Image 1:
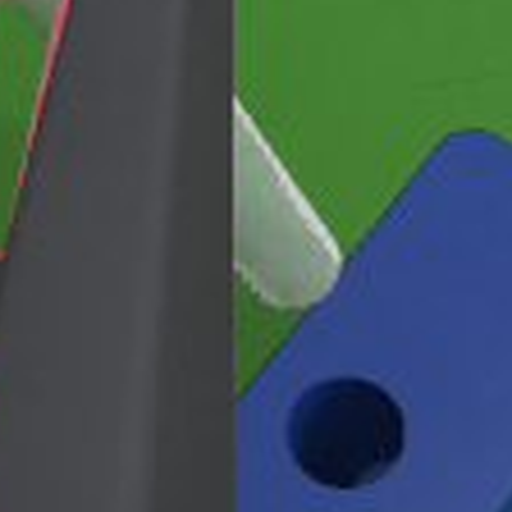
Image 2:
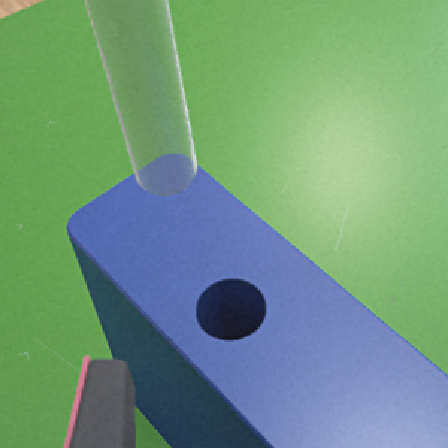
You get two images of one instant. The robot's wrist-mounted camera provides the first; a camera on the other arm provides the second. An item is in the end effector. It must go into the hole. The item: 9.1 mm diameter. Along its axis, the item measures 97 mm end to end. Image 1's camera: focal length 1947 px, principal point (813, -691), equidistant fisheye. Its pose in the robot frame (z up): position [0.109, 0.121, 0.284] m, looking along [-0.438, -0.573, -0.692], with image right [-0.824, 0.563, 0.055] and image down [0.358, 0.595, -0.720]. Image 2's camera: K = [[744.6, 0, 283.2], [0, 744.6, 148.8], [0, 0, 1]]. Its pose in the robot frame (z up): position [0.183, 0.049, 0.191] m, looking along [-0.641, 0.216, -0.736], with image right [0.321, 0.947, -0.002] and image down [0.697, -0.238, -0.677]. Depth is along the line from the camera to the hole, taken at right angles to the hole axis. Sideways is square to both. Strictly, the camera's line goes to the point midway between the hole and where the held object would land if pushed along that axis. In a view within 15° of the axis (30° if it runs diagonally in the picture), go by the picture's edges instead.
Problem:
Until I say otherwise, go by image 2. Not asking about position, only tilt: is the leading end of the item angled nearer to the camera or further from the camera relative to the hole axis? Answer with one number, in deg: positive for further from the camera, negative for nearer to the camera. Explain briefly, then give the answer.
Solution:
If it were straight, the item would be seen about 42° from end-on
It's seen about 38° from end-on
Its tail end leans 42 - 38 = 4° nearer to the camera, so its leading end points further from the camera
Final answer: 4

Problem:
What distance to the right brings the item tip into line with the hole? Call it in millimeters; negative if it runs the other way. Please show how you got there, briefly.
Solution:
Leading end at (166, 172), hole at (231, 308)
Gap along the axis ≈ 35.2 mm
Pushed straight in, it lands at (189, 298)
Its miss has a component of 39.6 px to the left
Scale that way ≈ 5.54 px/mm
Offset = 39.6 / 5.54 = 7.1 mm
Final answer: 7.1

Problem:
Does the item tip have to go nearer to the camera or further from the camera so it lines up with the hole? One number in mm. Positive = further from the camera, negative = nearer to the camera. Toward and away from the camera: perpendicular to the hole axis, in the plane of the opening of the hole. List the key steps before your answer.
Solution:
Image 2: leading end at (166, 172), hole at (231, 308)
Image 1: leading end at (295, 266), hole at (345, 432)
Let g be the gap along the axis, d the offset away from image 2's camera, and s the offset to the right in image 2
s ≈ -7.1 mm
In image 2 it looks 20.7 mm out along the axis: 0.51 g + 0.86 d + 0.04 s = 20.7
In image 1 it looks 5.0 mm across the axis (right is positive): 0.98 d - 0.22 s = 5.0
Solving: g = 35.2 mm, d = 3.5 mm
Final answer: -3.5

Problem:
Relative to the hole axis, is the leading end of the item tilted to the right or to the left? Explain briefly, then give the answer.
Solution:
Leading end at (166, 172)
30 mm back along its center line: (131, 18)
If it were straight, that would be at (137, 7)
The difference has a component of 7.2 px to the left
At about 8.63 px/mm, that's 7.2 / 8.63 = 0.8 mm
Its tail end leans asin(0.8 / 30) = 2° that way, so its leading end points to the right
Final answer: Right
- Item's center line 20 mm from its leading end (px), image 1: (237, 193)
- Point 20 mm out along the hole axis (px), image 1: (313, 387)
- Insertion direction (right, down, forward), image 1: [-0.06, 0.72, 0.69]
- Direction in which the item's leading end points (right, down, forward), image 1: [0.02, 0.72, 0.70]
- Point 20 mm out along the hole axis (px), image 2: (224, 244)
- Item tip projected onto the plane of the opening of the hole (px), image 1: (352, 363)

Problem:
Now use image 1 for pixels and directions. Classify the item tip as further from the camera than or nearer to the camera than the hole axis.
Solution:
Further

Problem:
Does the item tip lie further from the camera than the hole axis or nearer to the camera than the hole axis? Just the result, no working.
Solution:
Further

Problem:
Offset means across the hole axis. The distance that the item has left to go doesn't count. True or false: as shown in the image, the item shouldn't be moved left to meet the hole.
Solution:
False

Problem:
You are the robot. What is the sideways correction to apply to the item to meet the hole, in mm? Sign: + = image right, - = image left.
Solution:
-4.8 mm
